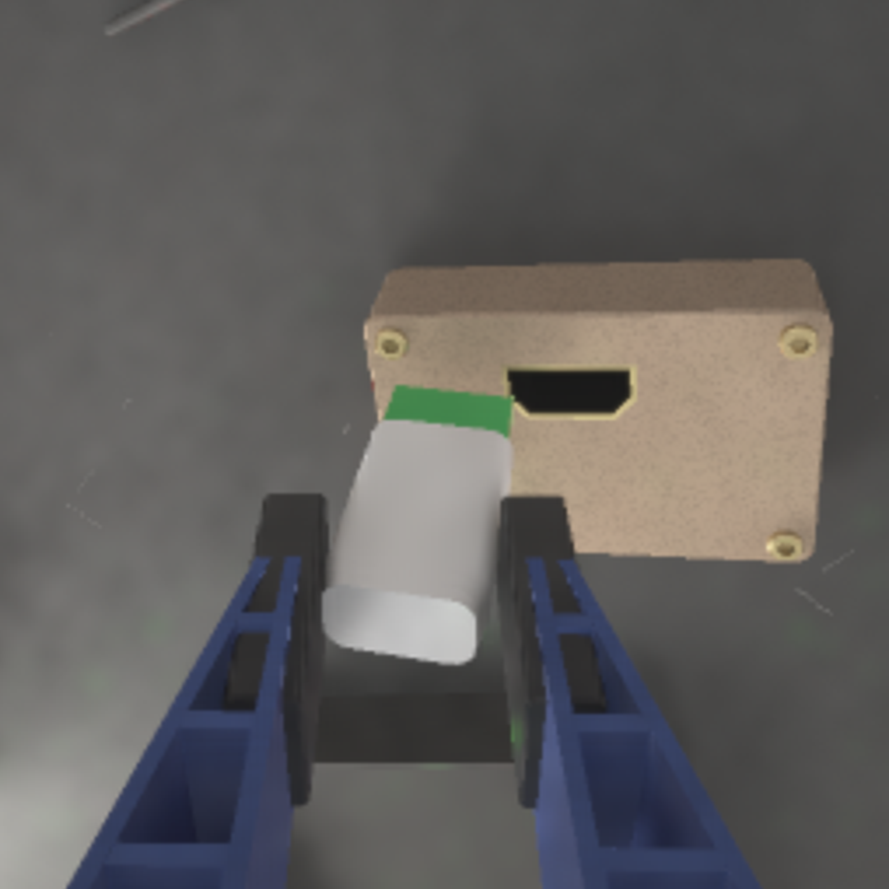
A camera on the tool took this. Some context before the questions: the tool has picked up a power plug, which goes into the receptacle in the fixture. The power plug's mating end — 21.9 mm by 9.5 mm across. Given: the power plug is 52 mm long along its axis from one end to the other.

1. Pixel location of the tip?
(453, 411)
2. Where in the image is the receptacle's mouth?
(569, 392)
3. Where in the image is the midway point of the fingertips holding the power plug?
(413, 543)
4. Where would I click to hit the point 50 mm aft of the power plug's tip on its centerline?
(400, 616)
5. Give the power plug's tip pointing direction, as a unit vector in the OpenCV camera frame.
[0.20, -0.47, 0.86]
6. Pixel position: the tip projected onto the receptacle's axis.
(567, 412)
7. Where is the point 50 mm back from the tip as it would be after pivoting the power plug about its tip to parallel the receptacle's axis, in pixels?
(400, 616)
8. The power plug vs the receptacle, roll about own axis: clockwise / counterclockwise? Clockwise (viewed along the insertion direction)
Clockwise
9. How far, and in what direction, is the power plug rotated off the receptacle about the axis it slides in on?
7 degrees clockwise
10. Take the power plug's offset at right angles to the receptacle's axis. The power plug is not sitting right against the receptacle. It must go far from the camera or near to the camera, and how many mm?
Near to the camera, by 4.6 mm.
